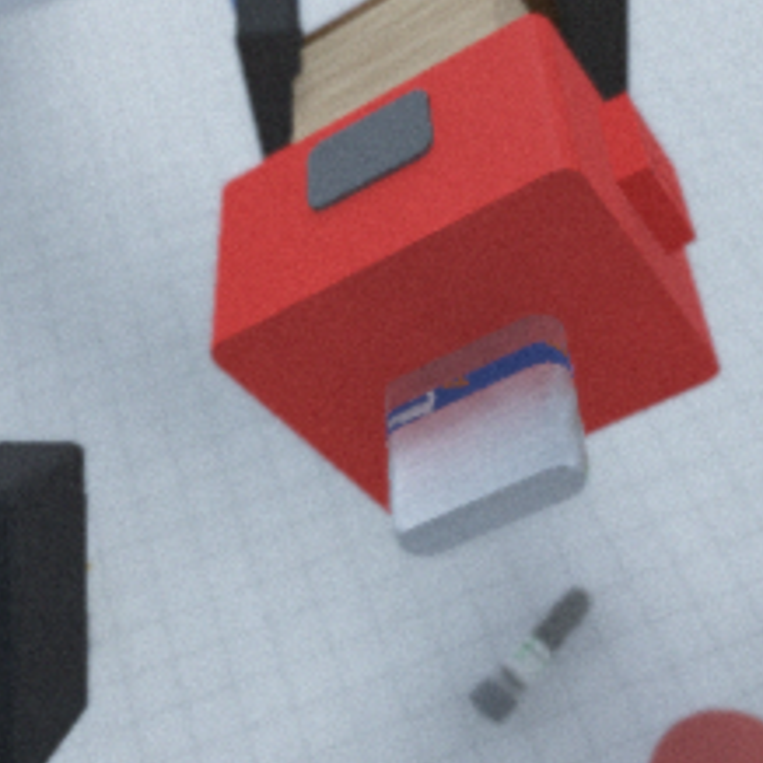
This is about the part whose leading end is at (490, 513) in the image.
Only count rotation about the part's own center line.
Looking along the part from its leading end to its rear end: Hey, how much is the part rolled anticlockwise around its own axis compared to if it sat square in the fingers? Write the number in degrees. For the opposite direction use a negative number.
26
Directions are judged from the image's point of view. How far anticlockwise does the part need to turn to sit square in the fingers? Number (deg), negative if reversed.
-26
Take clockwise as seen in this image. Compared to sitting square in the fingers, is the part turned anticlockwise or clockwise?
Anticlockwise
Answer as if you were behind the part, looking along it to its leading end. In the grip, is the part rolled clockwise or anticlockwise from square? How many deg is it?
Clockwise, 26 degrees
